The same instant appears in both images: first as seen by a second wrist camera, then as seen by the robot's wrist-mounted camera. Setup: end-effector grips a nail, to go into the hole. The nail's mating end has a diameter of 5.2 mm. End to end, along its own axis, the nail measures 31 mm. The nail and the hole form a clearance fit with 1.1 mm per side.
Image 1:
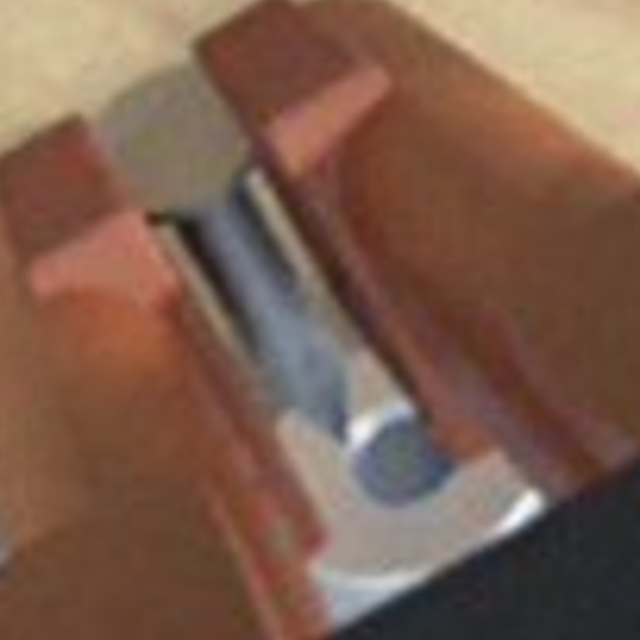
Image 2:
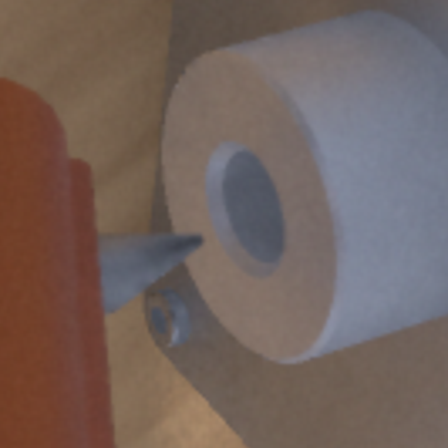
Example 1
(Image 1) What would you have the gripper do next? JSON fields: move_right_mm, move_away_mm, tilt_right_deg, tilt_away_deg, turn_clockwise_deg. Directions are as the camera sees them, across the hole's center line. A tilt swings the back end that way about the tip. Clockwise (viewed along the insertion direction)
{"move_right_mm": 2.8, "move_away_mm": -1.6, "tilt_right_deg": 0, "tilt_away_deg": 3, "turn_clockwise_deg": 0}
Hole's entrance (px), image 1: x=402, y=451
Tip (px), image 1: x=345, y=439
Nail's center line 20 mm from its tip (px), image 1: x=238, y=254
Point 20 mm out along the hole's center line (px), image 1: x=290, y=256
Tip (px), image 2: x=200, y=239
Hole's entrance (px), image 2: x=244, y=210
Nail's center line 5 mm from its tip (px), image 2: x=136, y=261
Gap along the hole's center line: 2.0 mm
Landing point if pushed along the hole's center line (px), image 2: x=226, y=231
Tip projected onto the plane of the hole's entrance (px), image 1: x=355, y=457
